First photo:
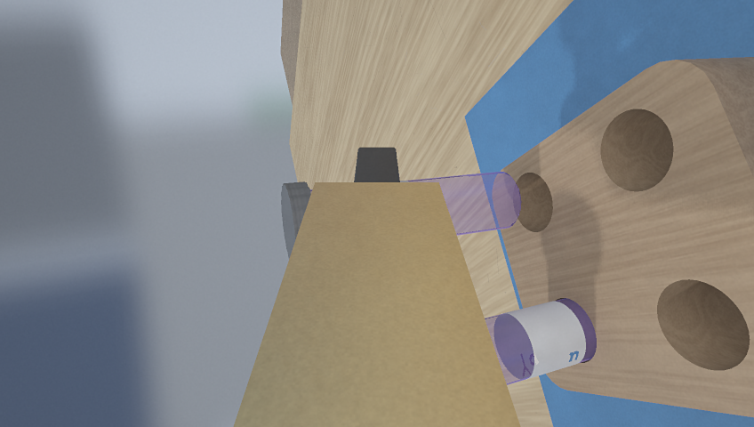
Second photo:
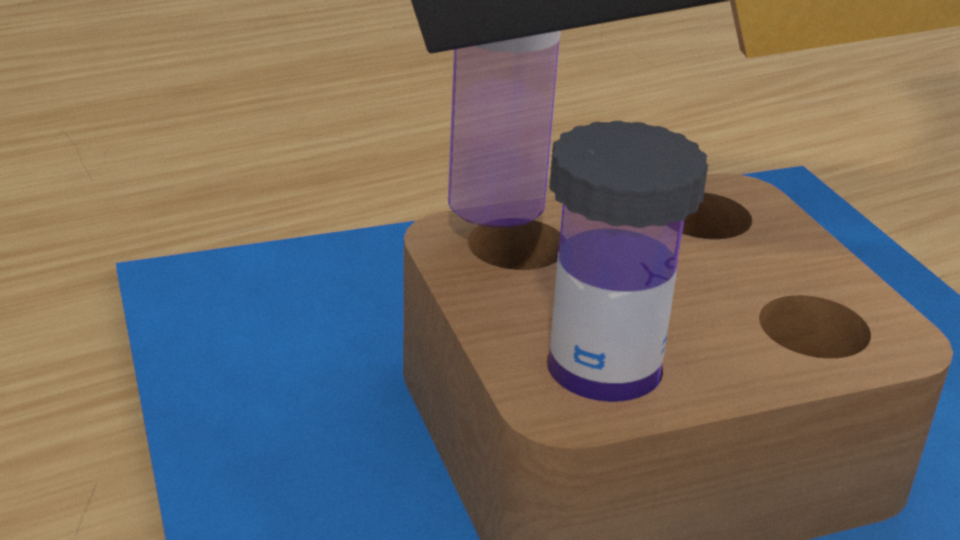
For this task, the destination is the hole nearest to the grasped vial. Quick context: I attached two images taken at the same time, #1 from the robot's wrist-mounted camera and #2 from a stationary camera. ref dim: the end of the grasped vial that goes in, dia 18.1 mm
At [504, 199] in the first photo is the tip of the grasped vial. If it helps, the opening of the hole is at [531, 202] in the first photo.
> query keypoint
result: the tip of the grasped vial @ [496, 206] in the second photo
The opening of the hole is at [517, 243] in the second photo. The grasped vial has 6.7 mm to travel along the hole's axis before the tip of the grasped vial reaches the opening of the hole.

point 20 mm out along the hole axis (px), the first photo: [476, 211]
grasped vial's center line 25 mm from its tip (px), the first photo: [434, 208]
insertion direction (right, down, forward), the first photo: [0.94, -0.14, 0.31]
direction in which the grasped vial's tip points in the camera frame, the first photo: [0.94, -0.11, 0.33]
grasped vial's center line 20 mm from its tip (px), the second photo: [502, 107]
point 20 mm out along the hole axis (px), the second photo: [523, 147]
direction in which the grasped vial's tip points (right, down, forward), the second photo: [-0.05, 0.86, 0.52]
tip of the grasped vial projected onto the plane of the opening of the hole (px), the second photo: [494, 237]
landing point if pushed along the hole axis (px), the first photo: [522, 197]
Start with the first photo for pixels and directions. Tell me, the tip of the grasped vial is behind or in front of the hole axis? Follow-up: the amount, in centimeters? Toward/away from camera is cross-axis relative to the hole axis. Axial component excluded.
0.41 cm behind
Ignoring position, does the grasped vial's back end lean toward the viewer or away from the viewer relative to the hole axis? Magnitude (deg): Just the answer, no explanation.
1° toward
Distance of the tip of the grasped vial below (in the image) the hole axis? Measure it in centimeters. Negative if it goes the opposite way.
-0.22
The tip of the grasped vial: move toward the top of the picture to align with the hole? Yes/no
no
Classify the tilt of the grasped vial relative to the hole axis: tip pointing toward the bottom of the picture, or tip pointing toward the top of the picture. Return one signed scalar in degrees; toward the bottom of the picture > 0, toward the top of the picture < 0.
1
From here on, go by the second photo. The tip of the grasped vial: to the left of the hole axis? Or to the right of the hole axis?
left
